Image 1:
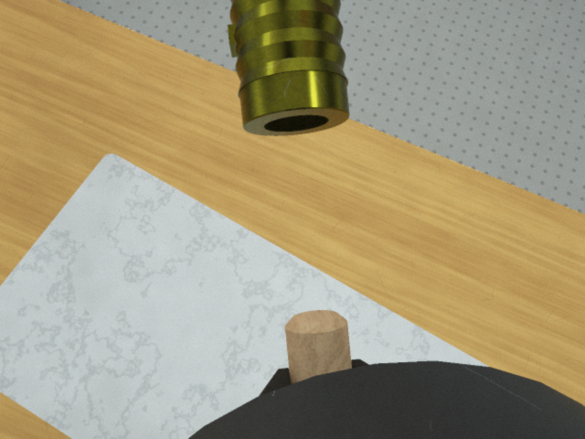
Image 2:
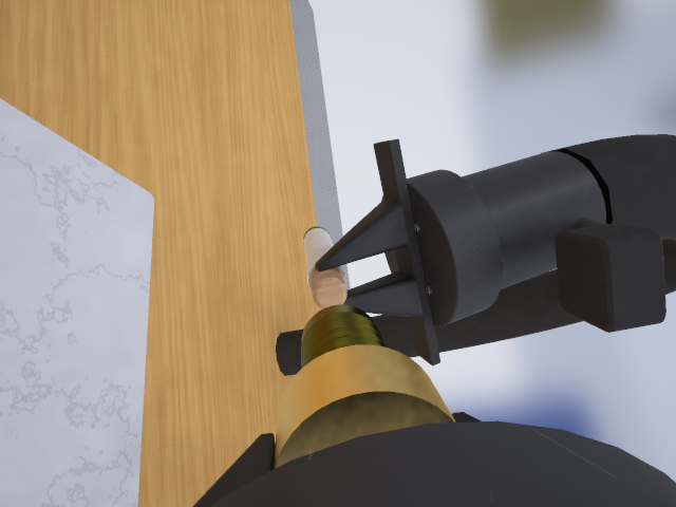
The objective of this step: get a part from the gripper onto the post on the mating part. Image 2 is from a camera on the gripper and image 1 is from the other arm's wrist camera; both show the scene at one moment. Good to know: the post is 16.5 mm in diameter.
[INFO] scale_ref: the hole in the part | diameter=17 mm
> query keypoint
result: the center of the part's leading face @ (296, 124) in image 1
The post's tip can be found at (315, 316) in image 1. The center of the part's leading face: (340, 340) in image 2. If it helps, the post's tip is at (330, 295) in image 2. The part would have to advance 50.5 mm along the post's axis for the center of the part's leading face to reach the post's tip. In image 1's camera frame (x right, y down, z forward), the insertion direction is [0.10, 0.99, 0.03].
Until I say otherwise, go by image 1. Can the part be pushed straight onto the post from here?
Yes. It's lined up and straight, so push it straight on.
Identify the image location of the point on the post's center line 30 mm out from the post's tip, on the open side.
(304, 202)
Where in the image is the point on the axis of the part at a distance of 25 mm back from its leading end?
(286, 26)
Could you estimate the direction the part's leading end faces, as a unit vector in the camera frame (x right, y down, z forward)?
[0.10, 0.99, 0.03]
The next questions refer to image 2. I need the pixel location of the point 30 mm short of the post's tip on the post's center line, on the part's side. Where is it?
(335, 319)
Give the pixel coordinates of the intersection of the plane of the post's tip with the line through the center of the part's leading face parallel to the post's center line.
(329, 295)
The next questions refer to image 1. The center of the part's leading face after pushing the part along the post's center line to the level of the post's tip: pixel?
(315, 315)
